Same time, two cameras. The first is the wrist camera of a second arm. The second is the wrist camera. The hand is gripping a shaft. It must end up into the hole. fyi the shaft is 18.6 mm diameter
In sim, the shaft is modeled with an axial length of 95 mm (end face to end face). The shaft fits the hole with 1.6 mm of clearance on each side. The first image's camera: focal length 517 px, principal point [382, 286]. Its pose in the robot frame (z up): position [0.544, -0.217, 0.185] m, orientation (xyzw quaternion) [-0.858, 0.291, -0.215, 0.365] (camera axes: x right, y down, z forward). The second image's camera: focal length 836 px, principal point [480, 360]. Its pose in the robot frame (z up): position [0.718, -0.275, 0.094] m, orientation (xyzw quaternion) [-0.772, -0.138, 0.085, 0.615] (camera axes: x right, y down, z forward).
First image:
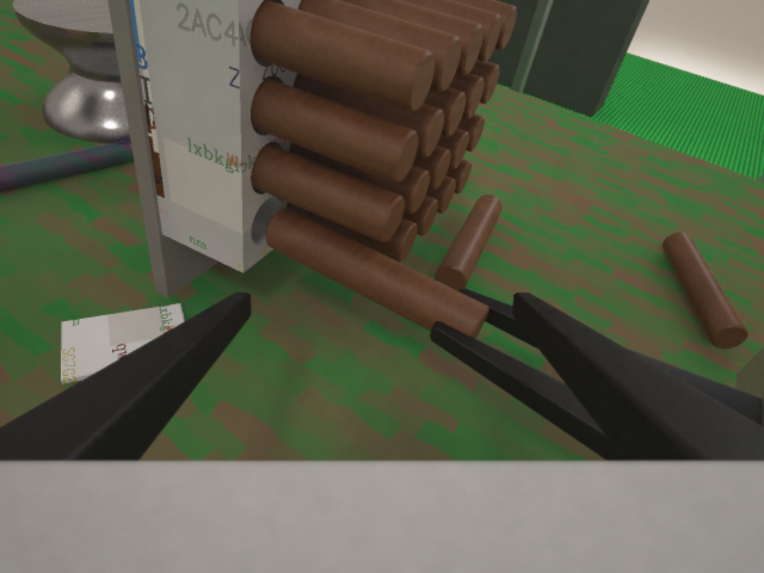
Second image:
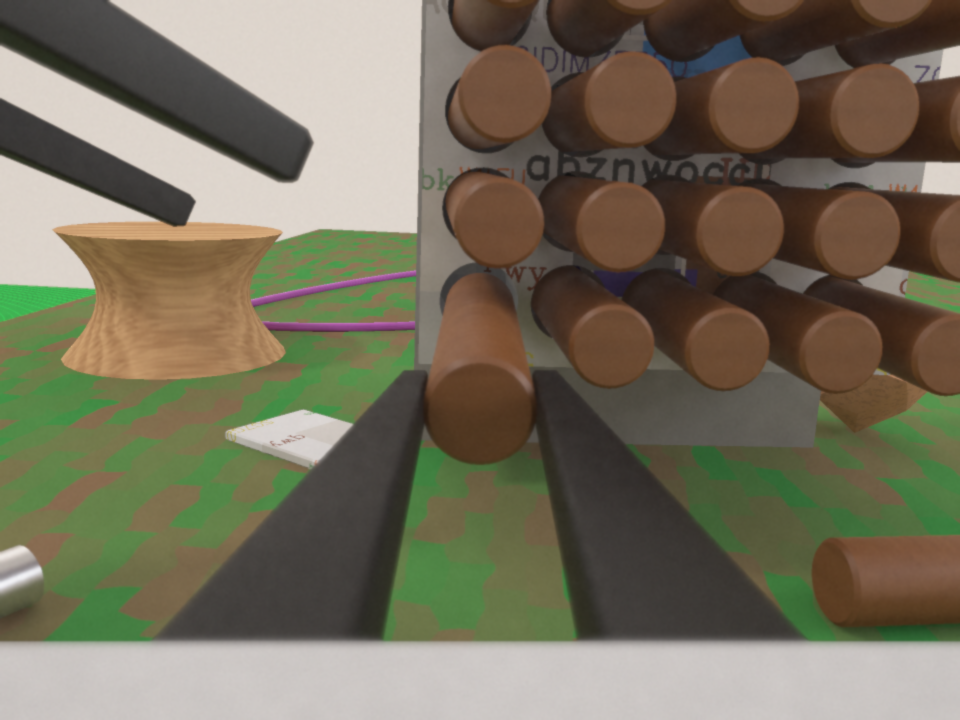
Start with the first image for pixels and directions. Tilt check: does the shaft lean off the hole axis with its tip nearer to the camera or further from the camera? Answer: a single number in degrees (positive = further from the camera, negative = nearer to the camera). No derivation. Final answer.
2

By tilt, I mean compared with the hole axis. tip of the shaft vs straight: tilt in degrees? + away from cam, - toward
+2°

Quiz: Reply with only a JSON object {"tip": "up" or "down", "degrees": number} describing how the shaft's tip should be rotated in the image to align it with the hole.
{"tip": "down", "degrees": 3}

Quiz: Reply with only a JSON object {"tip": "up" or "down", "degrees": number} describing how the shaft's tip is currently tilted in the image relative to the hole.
{"tip": "up", "degrees": 3}
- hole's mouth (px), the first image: [267, 221]
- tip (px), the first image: [278, 227]
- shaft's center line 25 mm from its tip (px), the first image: [326, 251]
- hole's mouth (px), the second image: [478, 301]
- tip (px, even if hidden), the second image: [479, 306]
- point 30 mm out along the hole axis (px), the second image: [485, 321]
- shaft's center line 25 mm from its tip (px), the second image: [479, 325]
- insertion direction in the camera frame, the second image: [-0.06, -0.23, 0.97]
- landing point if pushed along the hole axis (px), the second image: [478, 302]
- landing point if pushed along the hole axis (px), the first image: [266, 222]

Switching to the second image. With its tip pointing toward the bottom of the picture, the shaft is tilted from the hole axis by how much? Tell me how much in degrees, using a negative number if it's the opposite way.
-1

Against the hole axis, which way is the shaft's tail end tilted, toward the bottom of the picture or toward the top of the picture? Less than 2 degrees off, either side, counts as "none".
none
